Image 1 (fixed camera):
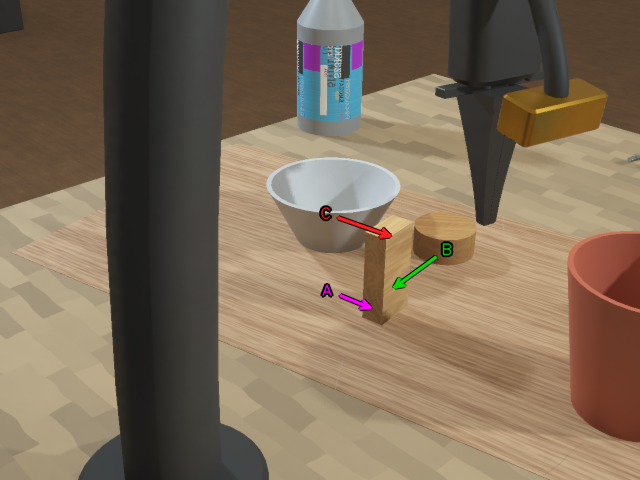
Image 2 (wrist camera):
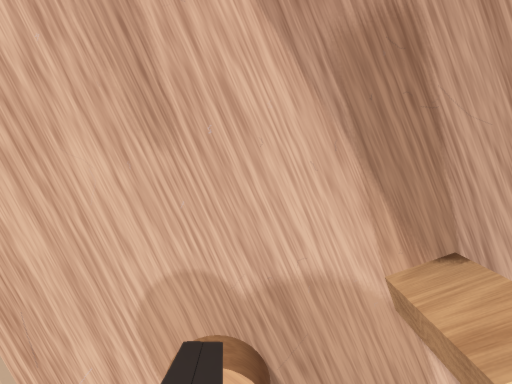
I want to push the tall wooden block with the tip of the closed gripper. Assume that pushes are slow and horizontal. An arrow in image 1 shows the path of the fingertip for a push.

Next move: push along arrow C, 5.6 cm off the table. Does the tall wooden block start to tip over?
Yes.
